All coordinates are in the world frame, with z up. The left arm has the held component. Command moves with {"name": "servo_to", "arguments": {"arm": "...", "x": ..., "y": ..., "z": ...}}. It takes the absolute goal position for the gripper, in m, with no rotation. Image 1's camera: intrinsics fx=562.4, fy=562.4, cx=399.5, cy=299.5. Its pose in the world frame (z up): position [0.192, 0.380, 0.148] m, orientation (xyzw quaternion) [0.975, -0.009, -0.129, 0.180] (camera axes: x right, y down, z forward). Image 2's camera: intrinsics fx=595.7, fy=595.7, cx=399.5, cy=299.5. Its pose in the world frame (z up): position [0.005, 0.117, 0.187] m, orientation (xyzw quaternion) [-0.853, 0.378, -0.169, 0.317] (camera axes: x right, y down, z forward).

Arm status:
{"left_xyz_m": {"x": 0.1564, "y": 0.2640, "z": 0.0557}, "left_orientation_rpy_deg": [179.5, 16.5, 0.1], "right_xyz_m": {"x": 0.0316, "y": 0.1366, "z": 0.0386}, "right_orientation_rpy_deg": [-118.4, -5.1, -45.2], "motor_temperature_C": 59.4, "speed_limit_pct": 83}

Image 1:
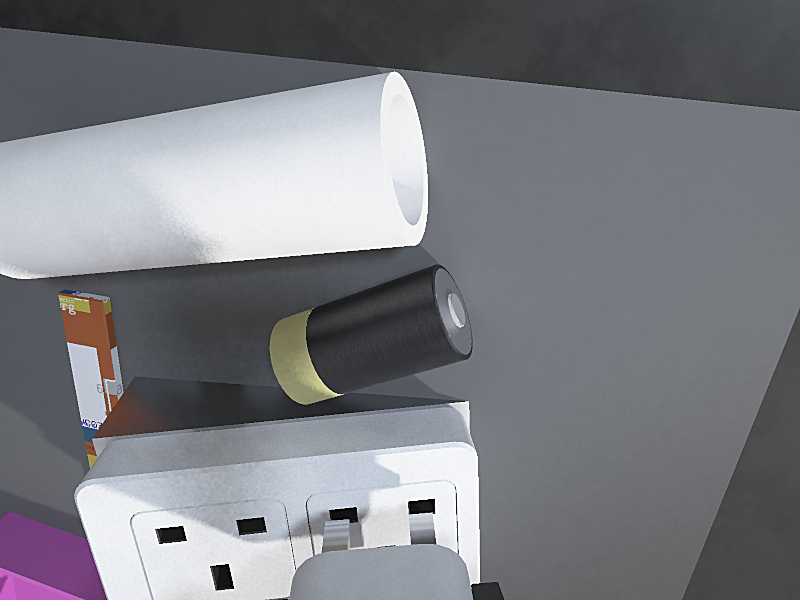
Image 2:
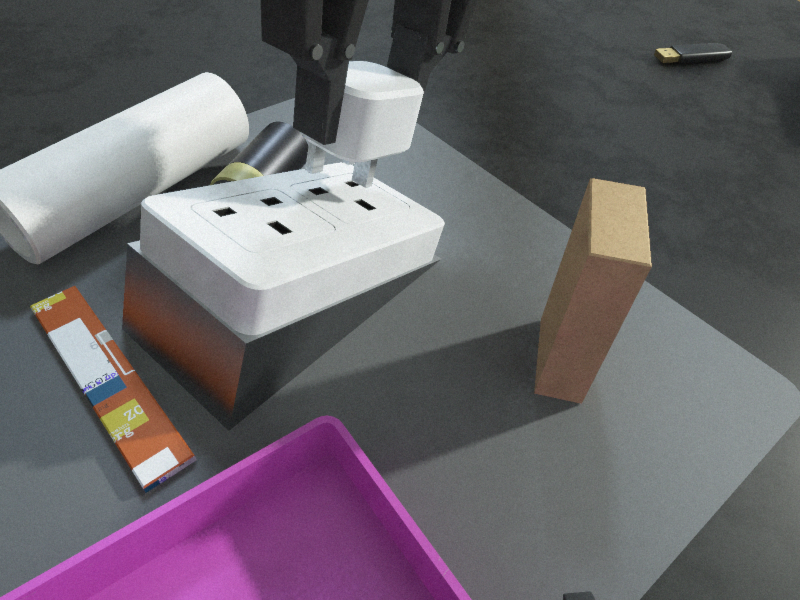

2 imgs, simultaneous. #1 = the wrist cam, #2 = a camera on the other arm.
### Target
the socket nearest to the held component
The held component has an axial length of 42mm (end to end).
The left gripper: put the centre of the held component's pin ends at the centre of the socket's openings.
{"name": "servo_to", "arguments": {"arm": "left", "x": 0.1548, "y": 0.2604, "z": 0.0479}}
